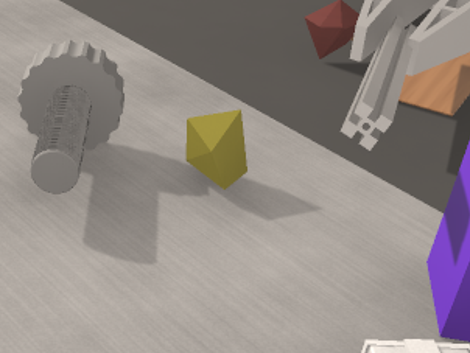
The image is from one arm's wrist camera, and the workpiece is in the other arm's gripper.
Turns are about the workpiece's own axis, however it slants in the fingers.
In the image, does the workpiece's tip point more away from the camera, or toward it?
toward
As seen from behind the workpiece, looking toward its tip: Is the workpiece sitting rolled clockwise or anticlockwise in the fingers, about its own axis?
anticlockwise
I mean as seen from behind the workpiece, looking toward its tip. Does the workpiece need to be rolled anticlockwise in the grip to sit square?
no
